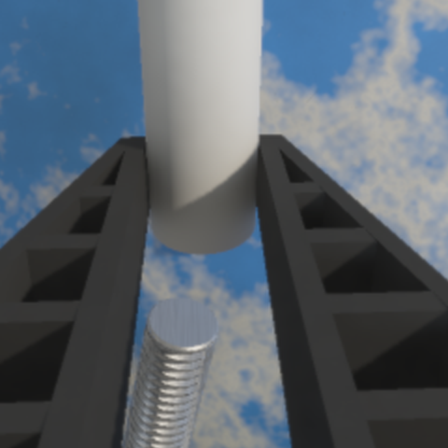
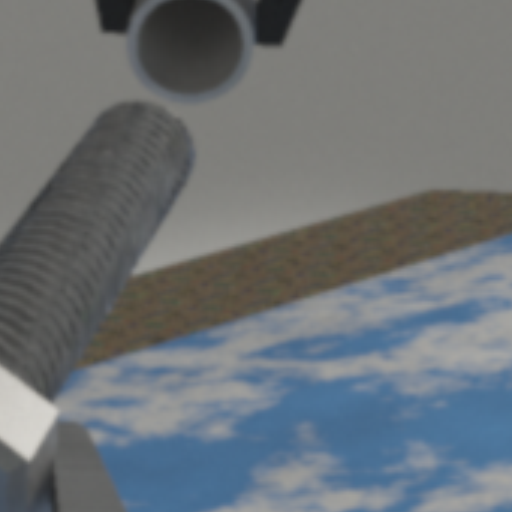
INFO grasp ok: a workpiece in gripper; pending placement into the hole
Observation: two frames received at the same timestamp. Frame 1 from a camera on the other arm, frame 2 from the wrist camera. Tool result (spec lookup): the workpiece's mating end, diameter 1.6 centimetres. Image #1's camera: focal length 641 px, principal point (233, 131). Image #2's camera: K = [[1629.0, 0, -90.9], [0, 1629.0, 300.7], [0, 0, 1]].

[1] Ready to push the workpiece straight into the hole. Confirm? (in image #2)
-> Not yet. Swing the workpiece's back end 11° to the right, pivoting on its tip. Move the workpiece 4.1 mm to the right and 5.5 mm nearer to the camera. Then push it straight in.
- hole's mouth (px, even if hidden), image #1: (203, 221)
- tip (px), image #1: (183, 321)
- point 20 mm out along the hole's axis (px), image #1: (204, 304)
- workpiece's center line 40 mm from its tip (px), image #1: (156, 443)
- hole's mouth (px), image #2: (189, 45)
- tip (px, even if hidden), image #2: (142, 149)
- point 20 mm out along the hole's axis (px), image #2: (181, 93)
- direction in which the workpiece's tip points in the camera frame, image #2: [0.38, -0.46, 0.80]
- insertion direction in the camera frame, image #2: [0.20, -0.48, 0.85]
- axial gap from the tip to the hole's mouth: 29.2 mm
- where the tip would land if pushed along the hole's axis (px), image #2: (157, 74)
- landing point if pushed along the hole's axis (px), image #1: (179, 206)
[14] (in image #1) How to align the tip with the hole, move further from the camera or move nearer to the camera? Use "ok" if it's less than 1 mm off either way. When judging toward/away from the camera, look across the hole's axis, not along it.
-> nearer
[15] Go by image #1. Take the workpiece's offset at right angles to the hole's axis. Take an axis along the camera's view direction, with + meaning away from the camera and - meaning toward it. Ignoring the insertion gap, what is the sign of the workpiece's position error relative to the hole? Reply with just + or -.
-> +
